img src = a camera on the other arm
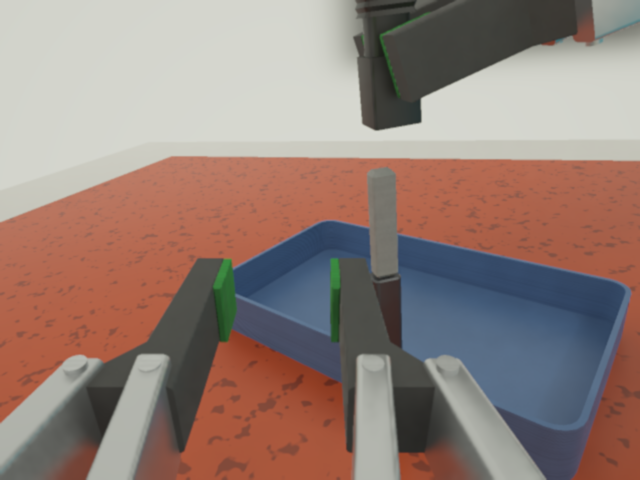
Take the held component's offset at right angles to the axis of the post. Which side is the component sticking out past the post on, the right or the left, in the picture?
right

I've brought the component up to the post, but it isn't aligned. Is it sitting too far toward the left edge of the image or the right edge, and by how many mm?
The right edge, 4 mm

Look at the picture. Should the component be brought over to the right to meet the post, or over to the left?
left
